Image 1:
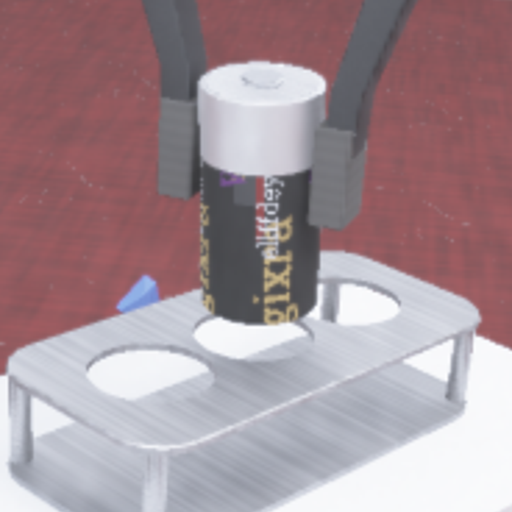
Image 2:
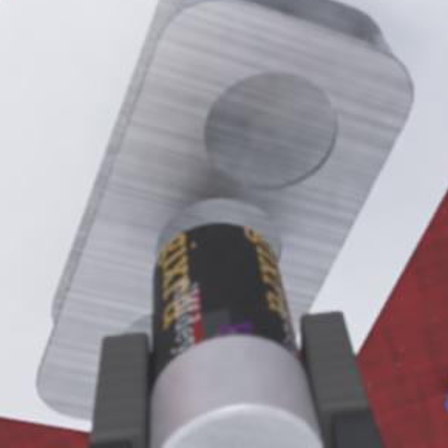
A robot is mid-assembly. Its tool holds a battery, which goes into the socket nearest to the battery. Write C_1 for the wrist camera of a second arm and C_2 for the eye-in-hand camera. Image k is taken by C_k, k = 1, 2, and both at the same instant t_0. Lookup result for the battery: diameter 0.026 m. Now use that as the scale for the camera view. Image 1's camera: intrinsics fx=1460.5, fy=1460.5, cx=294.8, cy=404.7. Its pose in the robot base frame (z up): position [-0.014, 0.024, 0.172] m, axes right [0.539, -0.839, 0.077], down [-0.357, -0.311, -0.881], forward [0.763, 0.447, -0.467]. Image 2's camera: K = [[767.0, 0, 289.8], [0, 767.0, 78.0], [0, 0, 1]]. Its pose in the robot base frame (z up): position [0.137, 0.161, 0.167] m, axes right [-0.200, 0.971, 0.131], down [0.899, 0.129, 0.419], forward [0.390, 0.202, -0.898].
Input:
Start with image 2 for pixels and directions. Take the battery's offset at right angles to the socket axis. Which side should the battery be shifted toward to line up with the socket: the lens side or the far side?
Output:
the far side
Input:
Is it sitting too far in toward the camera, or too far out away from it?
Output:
Too far in toward the camera
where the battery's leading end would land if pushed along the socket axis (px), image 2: (214, 249)
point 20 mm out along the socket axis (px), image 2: (224, 315)
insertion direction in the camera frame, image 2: [-0.13, -0.42, 0.90]
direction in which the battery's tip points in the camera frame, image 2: [-0.16, -0.35, 0.92]
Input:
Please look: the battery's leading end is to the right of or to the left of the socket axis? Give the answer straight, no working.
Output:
left
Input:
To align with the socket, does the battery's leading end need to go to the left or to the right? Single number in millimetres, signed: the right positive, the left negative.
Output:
+1
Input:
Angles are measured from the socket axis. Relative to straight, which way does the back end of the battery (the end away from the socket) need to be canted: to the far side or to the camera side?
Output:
Far side
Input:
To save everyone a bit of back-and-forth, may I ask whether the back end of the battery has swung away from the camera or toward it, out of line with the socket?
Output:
Toward
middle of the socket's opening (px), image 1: (253, 333)
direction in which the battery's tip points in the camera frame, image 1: [-0.03, 0.86, 0.52]
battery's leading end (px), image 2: (216, 276)
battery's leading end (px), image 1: (259, 299)
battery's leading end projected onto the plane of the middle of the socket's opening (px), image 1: (257, 335)
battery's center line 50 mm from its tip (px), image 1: (262, 81)
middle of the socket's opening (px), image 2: (219, 251)
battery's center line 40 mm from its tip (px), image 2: (233, 424)
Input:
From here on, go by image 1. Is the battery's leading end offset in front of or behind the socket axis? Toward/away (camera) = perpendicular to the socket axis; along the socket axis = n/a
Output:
in front
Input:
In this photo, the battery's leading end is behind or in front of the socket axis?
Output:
in front
